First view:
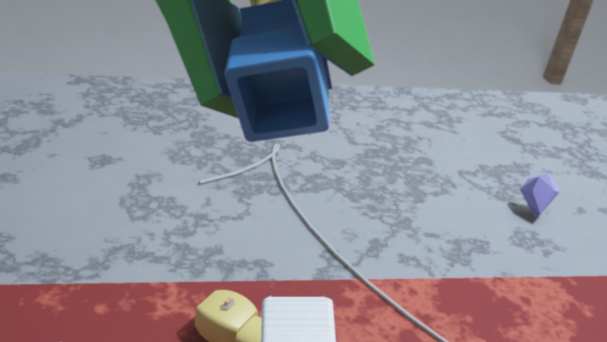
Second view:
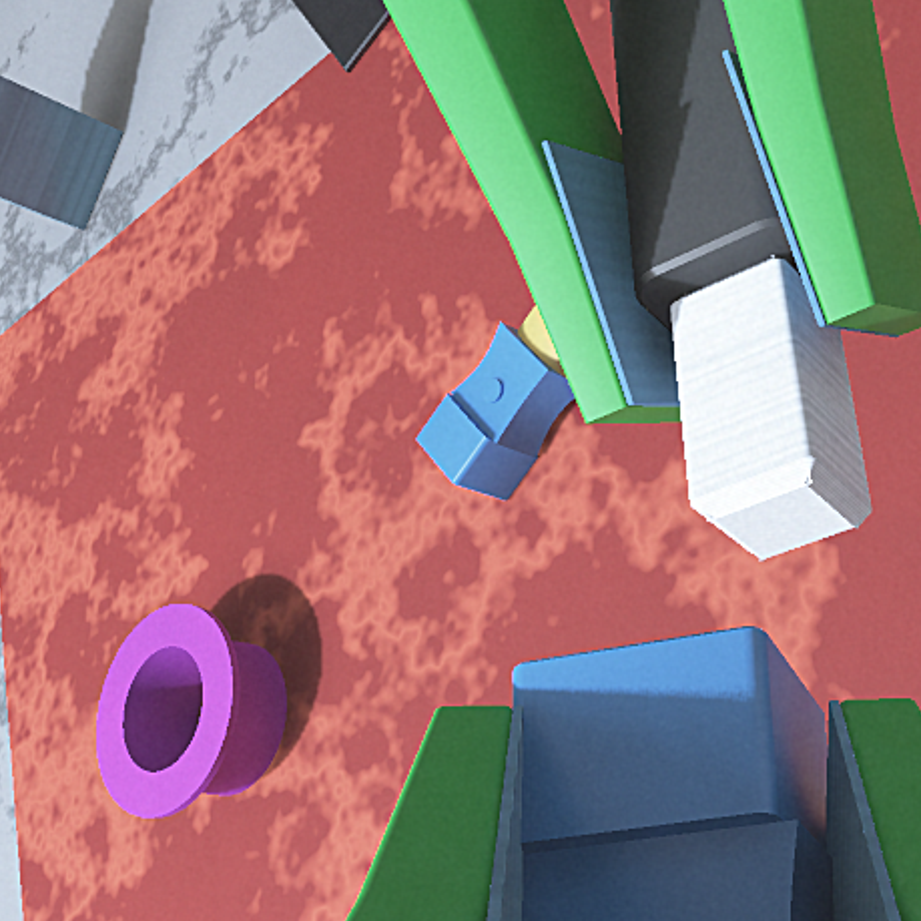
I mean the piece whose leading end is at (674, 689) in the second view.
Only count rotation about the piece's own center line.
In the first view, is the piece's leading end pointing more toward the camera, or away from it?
toward

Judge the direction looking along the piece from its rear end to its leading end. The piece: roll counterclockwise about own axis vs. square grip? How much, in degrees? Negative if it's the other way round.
20
